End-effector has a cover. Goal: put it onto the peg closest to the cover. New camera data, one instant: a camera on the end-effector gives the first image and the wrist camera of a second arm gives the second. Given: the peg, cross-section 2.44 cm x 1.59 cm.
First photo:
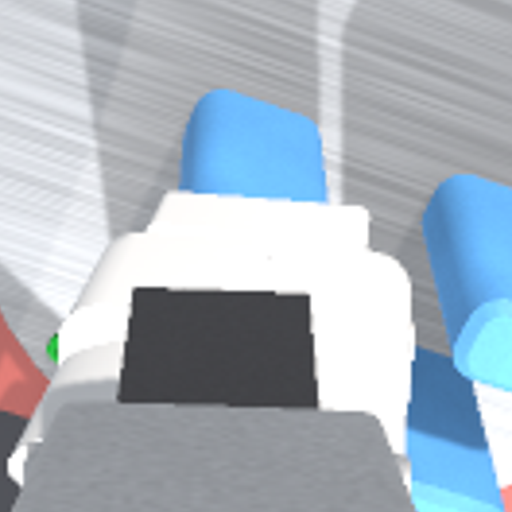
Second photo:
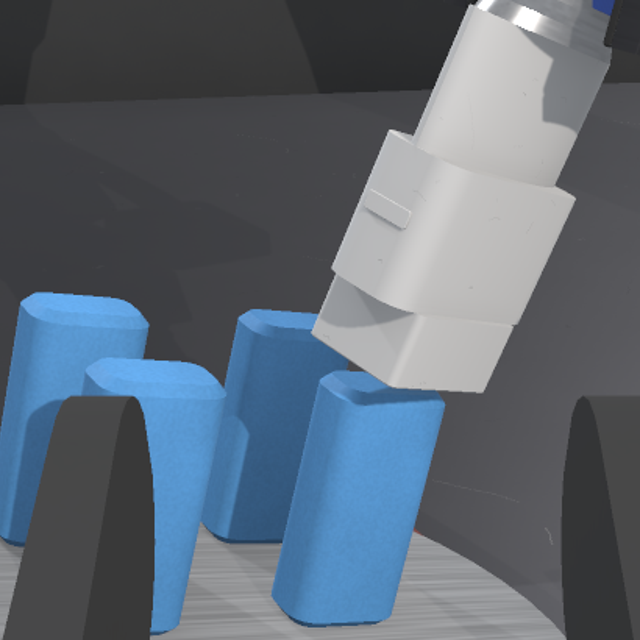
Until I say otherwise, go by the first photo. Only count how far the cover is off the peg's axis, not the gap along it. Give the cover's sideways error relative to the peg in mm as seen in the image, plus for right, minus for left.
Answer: +1.1 mm
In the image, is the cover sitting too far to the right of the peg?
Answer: Yes
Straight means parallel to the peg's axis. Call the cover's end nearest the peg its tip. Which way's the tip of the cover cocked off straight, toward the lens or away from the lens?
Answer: Away
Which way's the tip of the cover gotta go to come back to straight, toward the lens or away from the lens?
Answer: Toward
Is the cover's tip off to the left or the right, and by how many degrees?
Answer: The right, 6°
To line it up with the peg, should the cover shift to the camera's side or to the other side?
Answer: the other side
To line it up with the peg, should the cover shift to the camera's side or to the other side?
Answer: the other side
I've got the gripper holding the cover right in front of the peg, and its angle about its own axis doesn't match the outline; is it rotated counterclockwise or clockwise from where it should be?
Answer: It's rotated 18° counterclockwise from where it should be.
